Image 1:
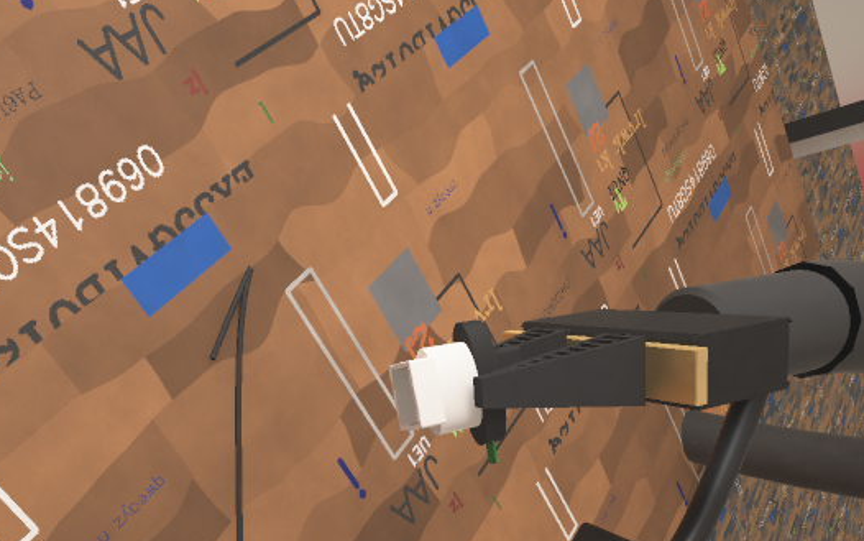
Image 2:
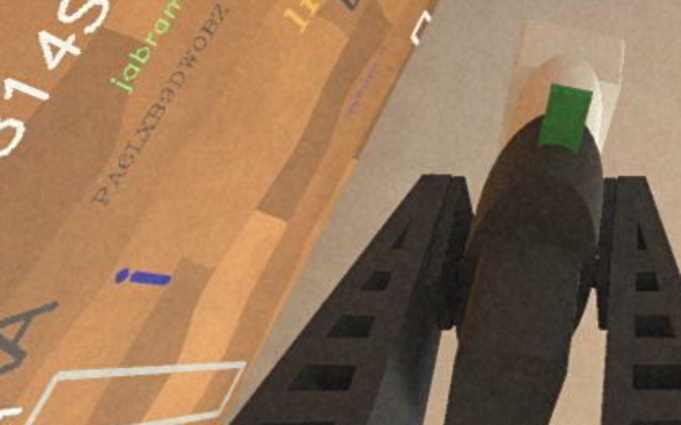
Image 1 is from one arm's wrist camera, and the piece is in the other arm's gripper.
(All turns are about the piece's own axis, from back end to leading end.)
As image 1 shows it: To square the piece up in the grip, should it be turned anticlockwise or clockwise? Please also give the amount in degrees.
13° clockwise
